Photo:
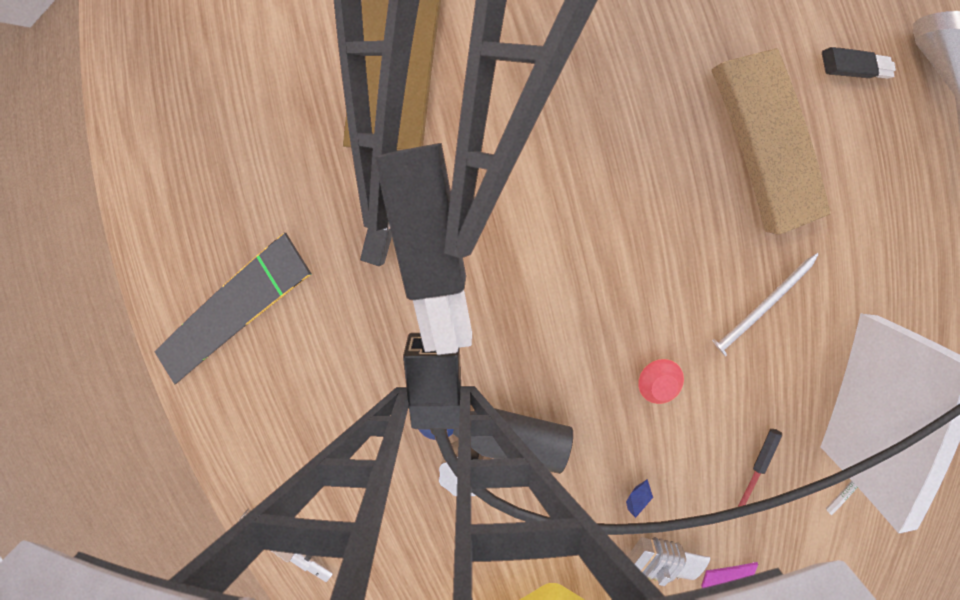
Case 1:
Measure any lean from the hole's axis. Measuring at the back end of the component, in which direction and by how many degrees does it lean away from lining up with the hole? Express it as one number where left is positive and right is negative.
+8°
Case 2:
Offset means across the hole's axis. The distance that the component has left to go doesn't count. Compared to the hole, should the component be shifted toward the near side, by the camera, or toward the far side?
Toward the far side, 16.1 mm.
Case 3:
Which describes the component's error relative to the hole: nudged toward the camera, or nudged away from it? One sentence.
It's nudged toward the camera.
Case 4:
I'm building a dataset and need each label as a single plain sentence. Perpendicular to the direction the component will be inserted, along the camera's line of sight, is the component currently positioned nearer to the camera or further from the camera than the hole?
It is positioned nearer to the camera.
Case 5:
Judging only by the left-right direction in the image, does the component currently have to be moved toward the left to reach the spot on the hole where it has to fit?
Yes
